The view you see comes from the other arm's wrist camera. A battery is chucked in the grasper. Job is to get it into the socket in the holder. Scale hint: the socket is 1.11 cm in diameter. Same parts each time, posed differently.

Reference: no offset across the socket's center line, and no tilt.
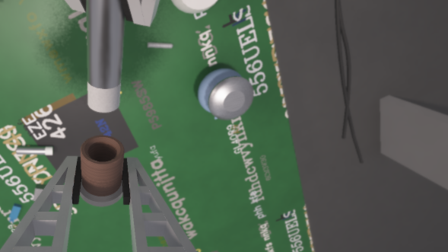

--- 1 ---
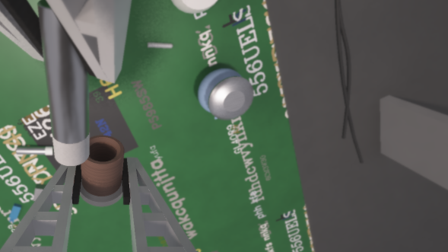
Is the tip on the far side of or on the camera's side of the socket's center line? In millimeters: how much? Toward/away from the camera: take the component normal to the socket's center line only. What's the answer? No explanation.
Camera's side, 14.7 mm
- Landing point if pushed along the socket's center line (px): (73, 179)

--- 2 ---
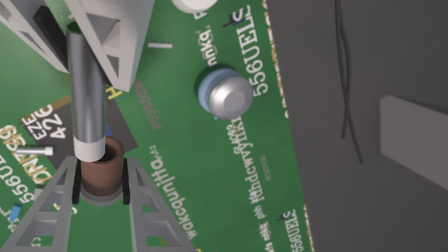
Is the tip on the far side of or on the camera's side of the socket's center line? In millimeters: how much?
Camera's side, 5.9 mm
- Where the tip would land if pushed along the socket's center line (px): (90, 160)

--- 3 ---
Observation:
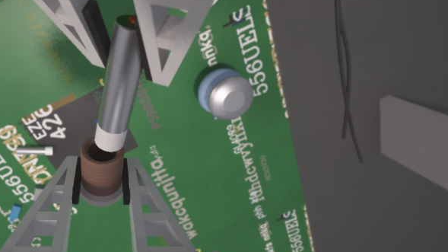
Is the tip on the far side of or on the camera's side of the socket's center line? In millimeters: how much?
Camera's side, 1.9 mm
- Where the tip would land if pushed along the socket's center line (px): (108, 152)

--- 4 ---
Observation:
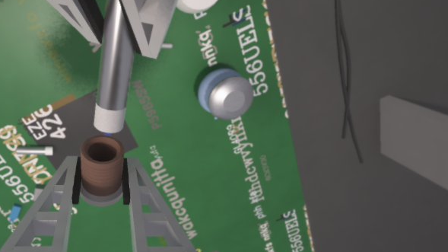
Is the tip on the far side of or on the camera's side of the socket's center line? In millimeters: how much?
Far side, 1.4 mm
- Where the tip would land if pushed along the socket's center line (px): (107, 146)
